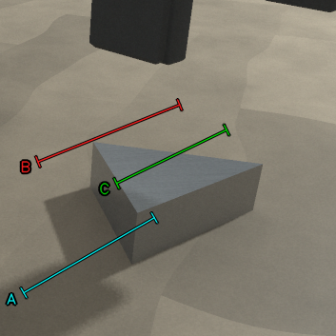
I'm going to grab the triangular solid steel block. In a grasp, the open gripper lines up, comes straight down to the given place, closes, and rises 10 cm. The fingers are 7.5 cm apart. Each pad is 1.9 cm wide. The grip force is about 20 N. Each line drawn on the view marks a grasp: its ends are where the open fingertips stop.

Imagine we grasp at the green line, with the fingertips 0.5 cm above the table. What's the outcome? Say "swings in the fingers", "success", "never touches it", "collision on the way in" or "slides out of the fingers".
collision on the way in
